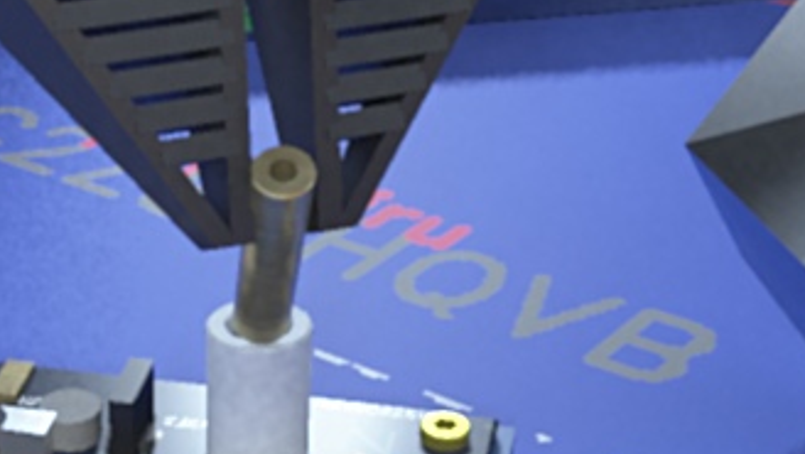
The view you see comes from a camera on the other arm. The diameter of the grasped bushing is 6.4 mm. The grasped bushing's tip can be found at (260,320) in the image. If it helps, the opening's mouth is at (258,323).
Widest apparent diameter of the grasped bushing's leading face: 59 px
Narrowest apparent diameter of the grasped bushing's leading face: 48 px
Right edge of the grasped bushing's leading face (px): (290,321)
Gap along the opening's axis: 2 mm
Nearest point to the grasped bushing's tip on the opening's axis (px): (258,310)
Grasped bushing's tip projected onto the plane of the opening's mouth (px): (260,332)
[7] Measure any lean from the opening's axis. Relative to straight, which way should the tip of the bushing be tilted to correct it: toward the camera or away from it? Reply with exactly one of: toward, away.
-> toward
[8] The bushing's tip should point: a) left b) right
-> b
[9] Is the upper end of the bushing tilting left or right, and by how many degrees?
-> Right, 4 degrees
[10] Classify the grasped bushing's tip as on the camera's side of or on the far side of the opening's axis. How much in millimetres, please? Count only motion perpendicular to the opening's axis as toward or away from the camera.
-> Camera's side, 2 mm
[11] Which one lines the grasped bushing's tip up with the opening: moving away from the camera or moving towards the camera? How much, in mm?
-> Away, 2 mm
